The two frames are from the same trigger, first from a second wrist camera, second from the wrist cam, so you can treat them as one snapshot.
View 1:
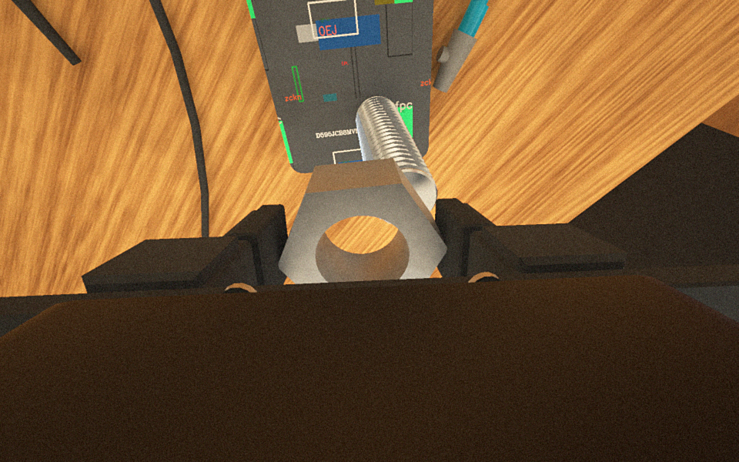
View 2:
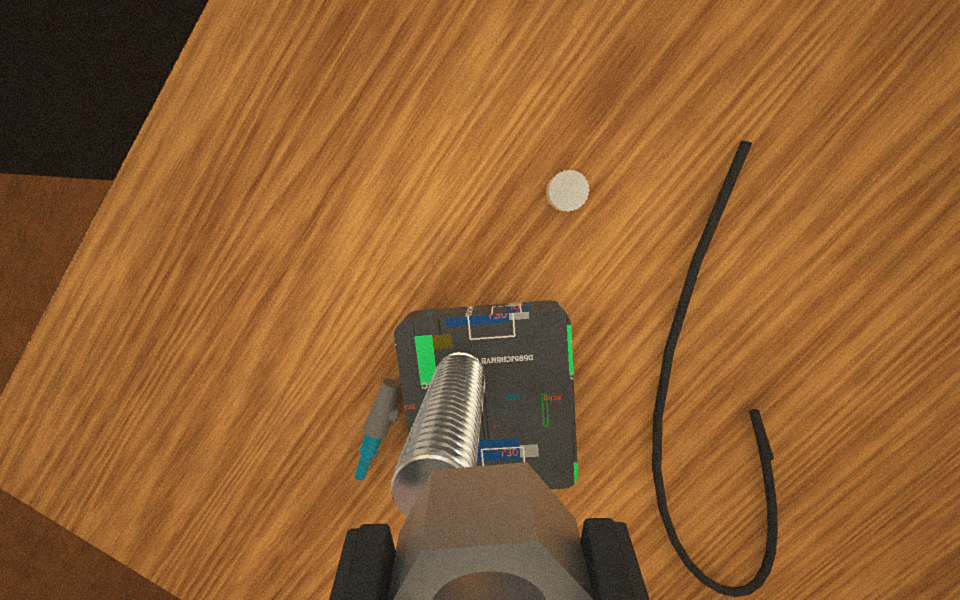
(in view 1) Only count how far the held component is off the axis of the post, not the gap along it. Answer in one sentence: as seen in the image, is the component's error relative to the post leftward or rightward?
Its error is leftward.
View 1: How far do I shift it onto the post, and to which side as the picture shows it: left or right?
15.7 mm to the right
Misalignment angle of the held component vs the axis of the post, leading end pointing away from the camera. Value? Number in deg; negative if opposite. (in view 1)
+10
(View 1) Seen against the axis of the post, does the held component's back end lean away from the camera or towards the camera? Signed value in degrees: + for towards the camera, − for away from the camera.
+10
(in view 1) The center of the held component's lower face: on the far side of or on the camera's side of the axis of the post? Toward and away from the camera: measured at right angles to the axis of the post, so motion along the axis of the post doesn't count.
camera's side
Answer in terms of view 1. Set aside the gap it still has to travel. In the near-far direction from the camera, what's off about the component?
It's too near the camera.
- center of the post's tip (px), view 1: [405, 200]
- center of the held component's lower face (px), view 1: [361, 221]
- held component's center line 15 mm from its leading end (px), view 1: [362, 246]
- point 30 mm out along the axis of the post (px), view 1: [425, 260]
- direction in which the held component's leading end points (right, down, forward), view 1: [-0.05, -0.49, 0.87]
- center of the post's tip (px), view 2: [430, 492]
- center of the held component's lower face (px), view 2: [486, 524]
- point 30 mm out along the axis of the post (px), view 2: [406, 590]
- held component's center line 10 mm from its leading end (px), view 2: [487, 562]
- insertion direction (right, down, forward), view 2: [0.04, -0.22, 0.97]
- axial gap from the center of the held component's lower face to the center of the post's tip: 10.9 mm
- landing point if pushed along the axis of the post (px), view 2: [488, 494]
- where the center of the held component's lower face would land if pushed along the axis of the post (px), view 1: [358, 202]
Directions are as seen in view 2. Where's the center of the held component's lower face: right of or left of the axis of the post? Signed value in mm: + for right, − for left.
+15.9
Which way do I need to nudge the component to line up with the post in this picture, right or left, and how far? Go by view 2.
Left, 15.9 mm
